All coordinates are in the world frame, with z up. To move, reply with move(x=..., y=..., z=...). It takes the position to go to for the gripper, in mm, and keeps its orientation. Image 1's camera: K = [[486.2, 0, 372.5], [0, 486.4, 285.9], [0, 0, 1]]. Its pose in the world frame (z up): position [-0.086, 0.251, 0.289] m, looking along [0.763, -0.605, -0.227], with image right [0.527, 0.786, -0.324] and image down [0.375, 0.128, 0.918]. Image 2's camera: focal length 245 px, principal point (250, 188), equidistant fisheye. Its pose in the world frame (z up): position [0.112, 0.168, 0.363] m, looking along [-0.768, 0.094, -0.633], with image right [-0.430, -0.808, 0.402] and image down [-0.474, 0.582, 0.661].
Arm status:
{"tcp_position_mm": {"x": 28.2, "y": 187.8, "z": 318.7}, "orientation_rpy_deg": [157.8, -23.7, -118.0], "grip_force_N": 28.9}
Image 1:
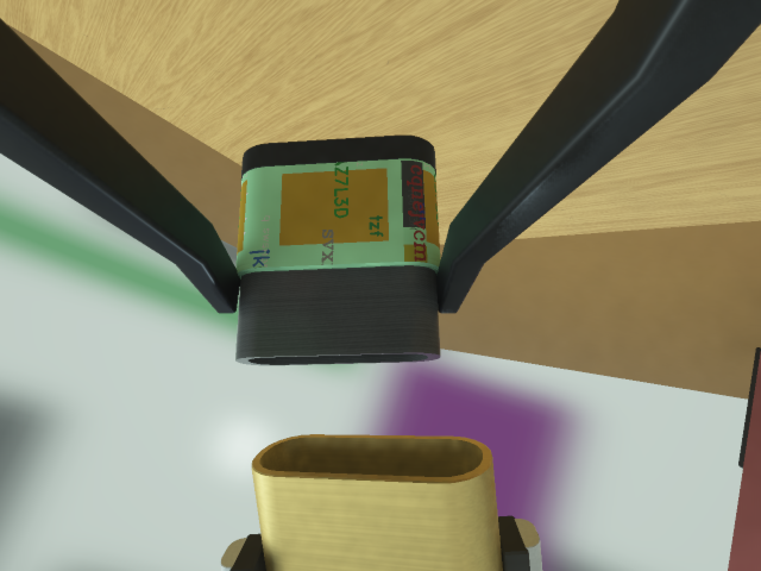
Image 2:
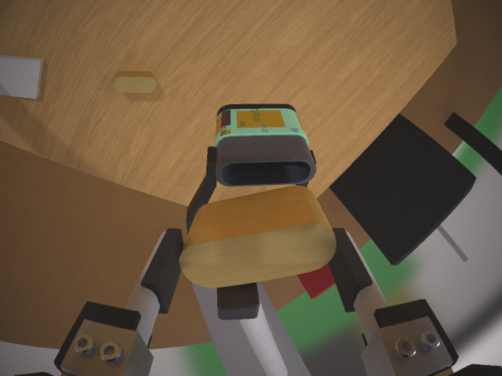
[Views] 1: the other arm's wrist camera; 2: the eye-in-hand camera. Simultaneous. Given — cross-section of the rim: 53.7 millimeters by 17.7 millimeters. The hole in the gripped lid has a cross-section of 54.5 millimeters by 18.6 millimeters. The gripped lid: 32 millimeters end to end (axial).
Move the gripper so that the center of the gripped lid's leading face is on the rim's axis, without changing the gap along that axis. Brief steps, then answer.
Now at {"x": 28.2, "y": 187.8, "z": 318.7}
Move by {"x": 0.4, "y": -8.6, "z": 2.7}
x: 28.2 + 0.4 = 28.6
y: 187.8 - 8.6 = 179.2
z: 318.7 + 2.7 = 321.4
Final answer: move(x=28.6, y=179.2, z=321.4)
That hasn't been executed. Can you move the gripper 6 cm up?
move(x=28.2, y=187.8, z=378.7)
